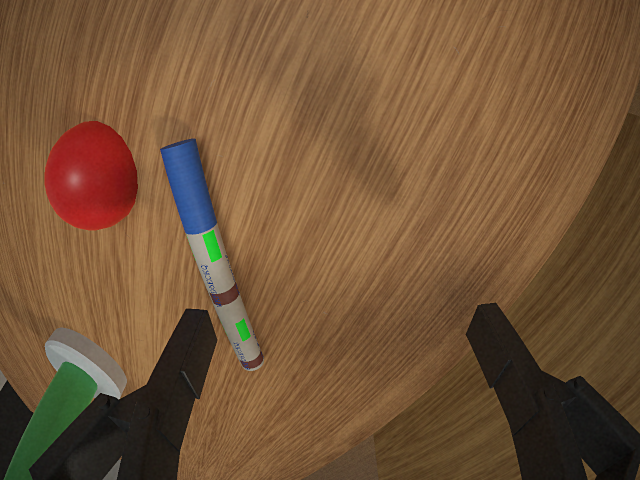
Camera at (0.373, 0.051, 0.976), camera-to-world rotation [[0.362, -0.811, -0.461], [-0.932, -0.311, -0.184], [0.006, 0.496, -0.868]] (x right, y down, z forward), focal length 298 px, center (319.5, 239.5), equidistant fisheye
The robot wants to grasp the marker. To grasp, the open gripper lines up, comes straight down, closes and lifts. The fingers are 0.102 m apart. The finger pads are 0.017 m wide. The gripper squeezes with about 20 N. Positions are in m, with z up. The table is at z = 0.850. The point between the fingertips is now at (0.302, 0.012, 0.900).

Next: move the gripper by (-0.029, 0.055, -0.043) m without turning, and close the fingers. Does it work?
Yes

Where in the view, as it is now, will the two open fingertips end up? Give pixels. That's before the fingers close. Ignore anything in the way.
(137, 271) and (317, 274)
